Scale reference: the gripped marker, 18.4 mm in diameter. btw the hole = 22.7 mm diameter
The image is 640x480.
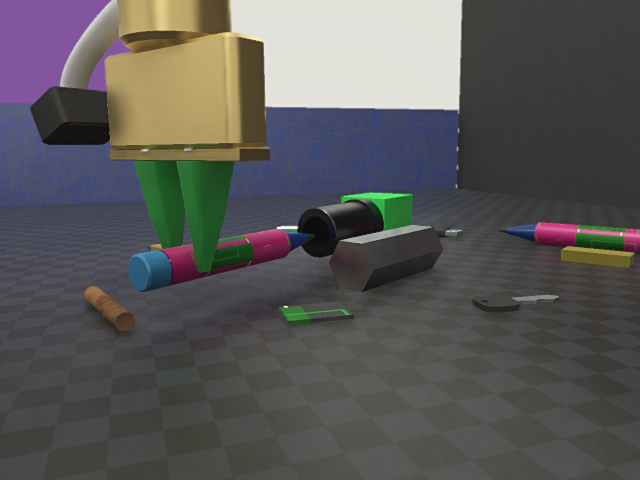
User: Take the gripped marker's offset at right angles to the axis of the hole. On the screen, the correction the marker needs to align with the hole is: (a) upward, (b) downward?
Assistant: (a) upward
